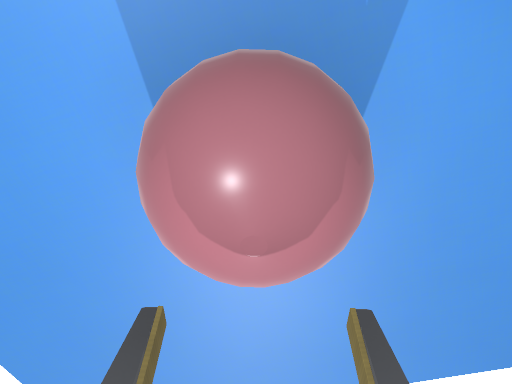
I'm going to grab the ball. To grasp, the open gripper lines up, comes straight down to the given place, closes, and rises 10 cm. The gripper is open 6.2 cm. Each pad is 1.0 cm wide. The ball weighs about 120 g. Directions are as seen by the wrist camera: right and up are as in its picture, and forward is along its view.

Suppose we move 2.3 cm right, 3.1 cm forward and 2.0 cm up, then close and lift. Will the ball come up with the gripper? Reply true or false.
false

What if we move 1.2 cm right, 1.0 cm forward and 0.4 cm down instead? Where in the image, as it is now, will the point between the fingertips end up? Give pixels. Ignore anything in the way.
[289, 318]

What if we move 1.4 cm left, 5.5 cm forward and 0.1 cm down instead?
[226, 280]

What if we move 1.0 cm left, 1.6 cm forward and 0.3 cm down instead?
[229, 308]

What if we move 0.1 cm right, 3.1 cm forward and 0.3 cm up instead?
[258, 284]

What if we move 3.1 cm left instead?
[163, 315]

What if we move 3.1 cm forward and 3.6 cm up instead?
[256, 205]

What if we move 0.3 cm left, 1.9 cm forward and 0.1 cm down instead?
[248, 303]
